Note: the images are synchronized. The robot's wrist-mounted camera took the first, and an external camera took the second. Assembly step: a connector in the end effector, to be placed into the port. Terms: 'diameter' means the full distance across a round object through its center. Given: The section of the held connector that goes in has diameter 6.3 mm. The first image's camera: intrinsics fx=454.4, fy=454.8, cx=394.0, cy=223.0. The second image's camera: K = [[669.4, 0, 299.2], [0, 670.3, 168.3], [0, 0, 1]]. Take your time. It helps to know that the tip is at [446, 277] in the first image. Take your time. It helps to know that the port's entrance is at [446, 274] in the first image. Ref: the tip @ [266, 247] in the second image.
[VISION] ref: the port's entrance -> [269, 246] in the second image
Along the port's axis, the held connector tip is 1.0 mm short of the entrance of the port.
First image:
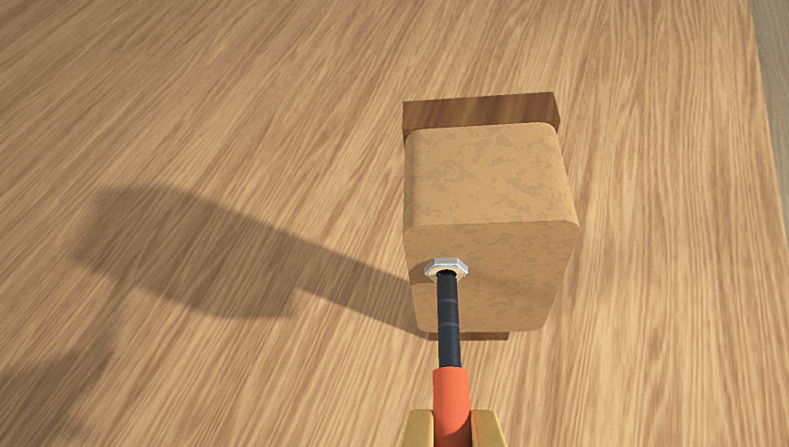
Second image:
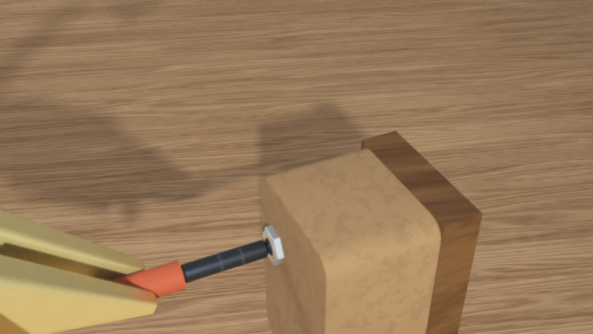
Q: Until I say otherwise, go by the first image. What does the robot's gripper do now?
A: It's lined up and straight, so slide it straight in.
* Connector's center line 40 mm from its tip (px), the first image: [451, 410]
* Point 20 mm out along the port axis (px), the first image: [448, 334]
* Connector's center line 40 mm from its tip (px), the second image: [151, 284]
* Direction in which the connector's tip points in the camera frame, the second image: [0.91, -0.25, 0.33]
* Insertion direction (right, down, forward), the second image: [0.91, -0.25, 0.33]
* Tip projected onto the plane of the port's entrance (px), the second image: [269, 246]
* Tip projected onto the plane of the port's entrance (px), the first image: [446, 274]
